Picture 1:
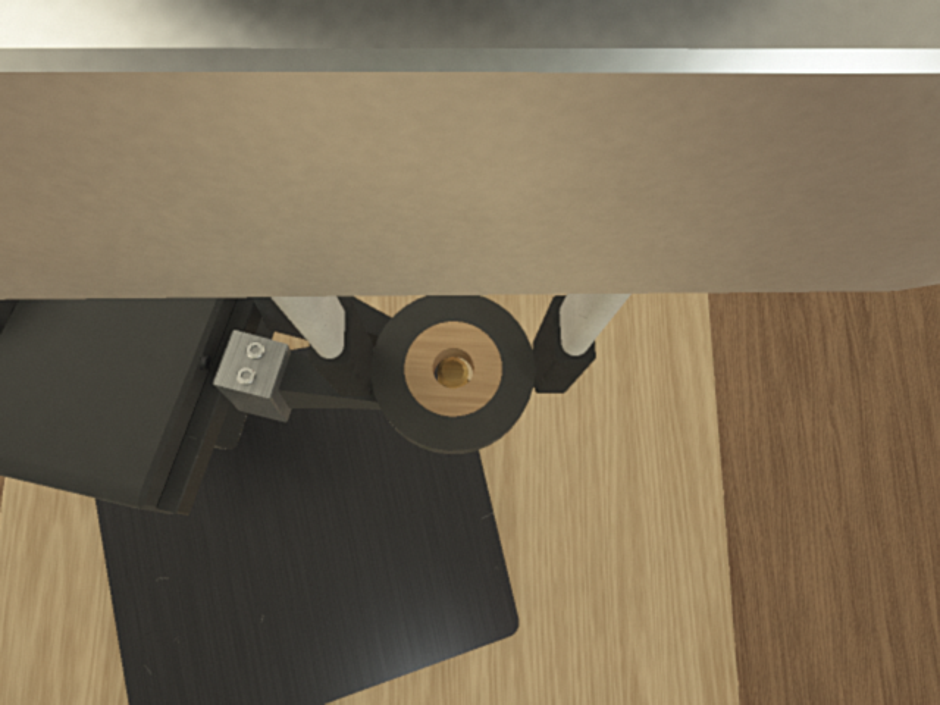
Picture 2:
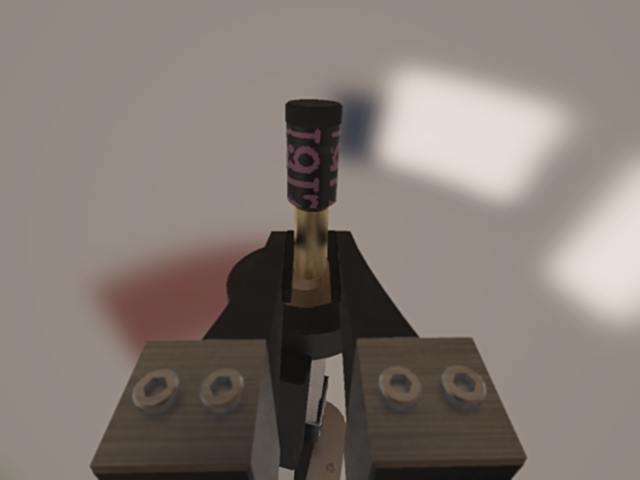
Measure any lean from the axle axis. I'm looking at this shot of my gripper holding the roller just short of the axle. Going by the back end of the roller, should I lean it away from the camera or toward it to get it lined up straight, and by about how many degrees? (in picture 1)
Away from the camera, 3°
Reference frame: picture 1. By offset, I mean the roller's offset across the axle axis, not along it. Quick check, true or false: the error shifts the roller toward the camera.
True
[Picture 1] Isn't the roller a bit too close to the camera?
Yes
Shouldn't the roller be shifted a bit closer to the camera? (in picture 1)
No
